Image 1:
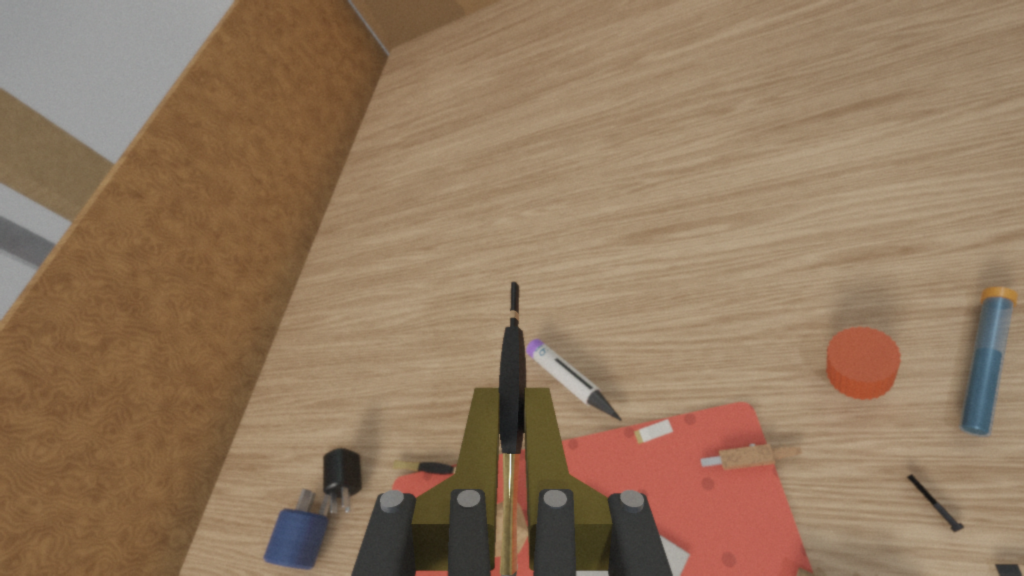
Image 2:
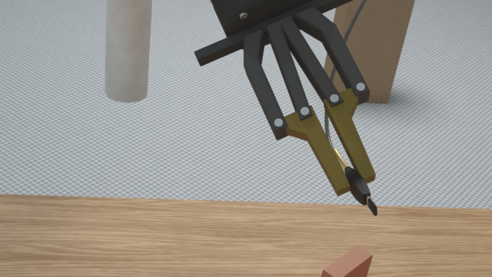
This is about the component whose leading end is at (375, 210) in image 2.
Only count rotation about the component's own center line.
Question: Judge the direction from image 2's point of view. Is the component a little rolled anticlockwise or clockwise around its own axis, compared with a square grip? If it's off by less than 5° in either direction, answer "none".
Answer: Clockwise
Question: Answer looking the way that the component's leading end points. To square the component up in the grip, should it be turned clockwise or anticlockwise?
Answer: Clockwise
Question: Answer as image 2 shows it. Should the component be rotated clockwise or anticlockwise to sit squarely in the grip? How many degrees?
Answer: 15° anticlockwise
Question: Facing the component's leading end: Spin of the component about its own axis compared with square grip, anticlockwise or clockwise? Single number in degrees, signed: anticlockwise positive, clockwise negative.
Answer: -15
